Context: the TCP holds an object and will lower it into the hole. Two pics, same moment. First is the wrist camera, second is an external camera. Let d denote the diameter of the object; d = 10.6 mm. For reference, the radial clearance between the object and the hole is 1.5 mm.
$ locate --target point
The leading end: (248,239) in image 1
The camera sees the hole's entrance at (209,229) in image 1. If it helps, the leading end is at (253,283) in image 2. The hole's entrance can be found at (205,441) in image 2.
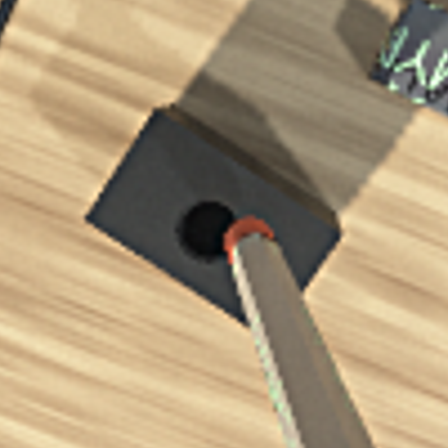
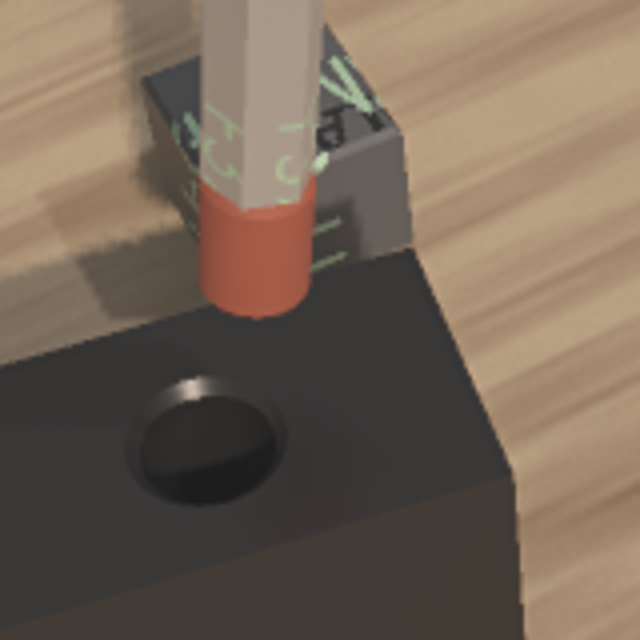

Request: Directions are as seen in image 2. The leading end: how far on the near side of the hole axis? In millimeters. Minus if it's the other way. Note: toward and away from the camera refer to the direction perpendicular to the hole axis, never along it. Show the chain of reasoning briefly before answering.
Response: Leading end at (253,283), hole at (205,441)
Gap along the axis ≈ 14.1 mm
Pushed straight in, it lands at (271,378)
Its miss has a component of 48.9 px to the far side
Scale that way ≈ 7.87 px/mm
Offset = 48.9 / 7.87 = 6.2 mm
So: -6.2

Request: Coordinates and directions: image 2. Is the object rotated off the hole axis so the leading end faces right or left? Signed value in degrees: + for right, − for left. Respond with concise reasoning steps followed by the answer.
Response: Leading end at (253,283)
30 mm back along its center line: (262,36)
If it were straight, that would be at (209,46)
The difference has a component of 54.7 px right
At about 11.77 px/mm, that's 54.7 / 11.77 = 4.6 mm
Its back end leans asin(4.6 / 30) = 9° that way, so its leading end points left
So: -9
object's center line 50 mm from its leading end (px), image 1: (274,306)
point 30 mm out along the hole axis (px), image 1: (199,250)
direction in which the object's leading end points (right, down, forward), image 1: [-0.20, -0.32, 0.93]
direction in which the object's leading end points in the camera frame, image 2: [-0.11, 0.57, 0.81]
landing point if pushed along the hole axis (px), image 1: (251,230)

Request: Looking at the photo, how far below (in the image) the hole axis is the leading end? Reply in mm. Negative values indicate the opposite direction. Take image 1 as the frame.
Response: 0.4

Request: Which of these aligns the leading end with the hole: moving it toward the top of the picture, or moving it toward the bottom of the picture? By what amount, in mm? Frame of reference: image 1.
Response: up, 0.4 mm
